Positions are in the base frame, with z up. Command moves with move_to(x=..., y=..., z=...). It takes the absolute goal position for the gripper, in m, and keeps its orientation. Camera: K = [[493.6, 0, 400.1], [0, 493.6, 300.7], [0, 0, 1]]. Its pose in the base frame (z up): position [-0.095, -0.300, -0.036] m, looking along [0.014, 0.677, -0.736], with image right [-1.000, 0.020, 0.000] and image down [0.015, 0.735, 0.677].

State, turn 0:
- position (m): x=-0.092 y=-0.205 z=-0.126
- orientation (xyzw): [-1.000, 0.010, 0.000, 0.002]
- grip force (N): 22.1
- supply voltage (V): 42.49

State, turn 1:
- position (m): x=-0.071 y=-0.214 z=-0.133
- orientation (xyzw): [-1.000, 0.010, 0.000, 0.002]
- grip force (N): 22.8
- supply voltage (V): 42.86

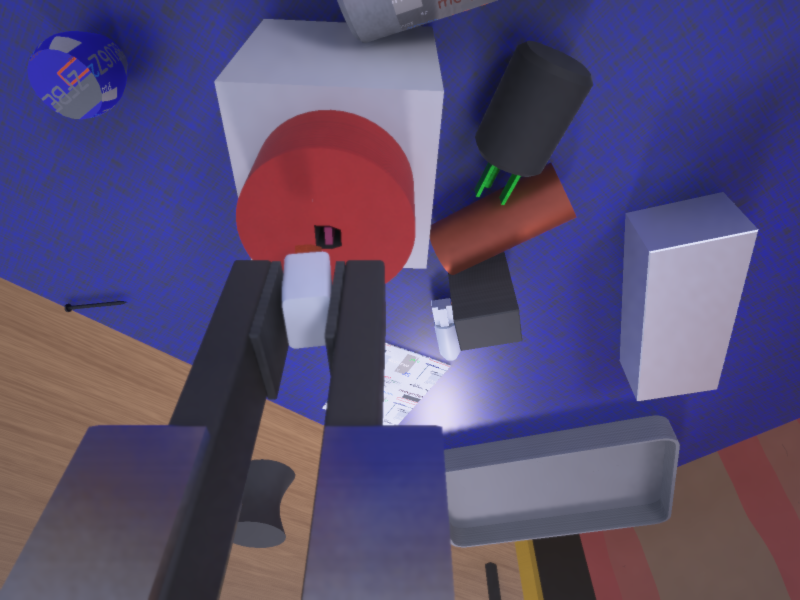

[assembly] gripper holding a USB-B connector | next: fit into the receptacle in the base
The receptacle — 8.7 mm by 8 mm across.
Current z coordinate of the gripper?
-0.133
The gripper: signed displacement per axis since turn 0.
x=0.021 y=-0.009 z=-0.007
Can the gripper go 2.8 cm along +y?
move_to(x=-0.071, y=-0.186, z=-0.133)
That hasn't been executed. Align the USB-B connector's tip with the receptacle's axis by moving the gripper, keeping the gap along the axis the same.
move_to(x=-0.076, y=-0.214, z=-0.133)
